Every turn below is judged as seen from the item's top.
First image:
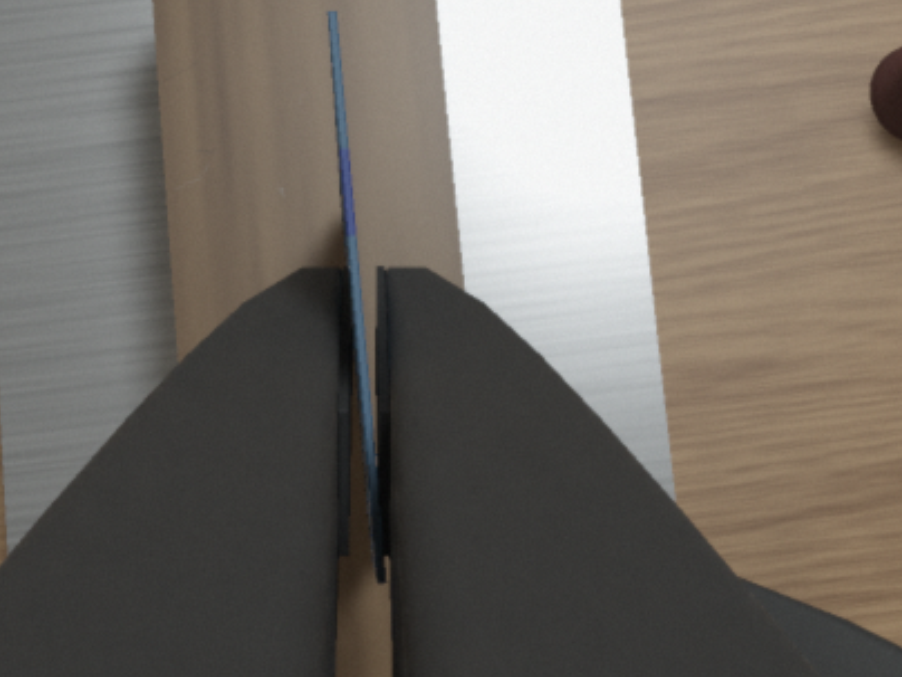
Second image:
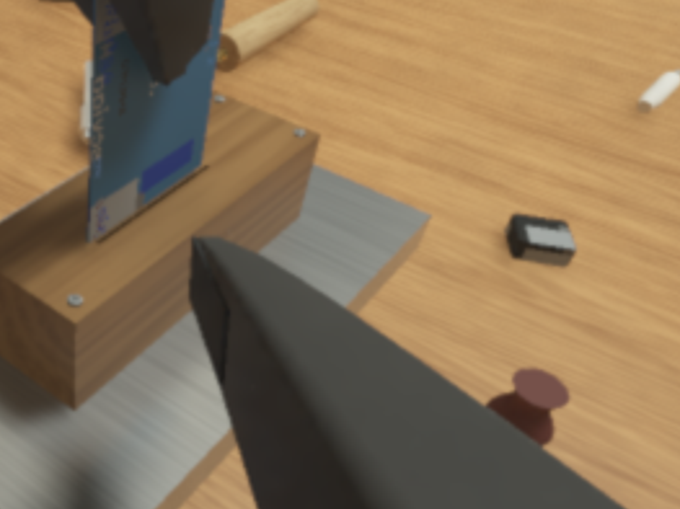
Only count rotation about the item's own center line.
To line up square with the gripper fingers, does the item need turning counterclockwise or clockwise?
Clockwise

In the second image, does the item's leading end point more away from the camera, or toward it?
Away
